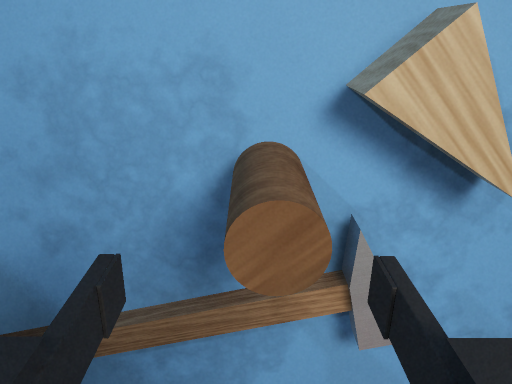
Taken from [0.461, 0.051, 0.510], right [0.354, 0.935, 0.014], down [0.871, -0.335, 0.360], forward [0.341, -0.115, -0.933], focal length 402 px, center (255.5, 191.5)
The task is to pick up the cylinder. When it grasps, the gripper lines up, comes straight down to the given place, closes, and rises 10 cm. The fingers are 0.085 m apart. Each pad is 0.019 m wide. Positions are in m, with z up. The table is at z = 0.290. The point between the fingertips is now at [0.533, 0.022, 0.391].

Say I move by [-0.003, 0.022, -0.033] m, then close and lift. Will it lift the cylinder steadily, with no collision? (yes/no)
yes
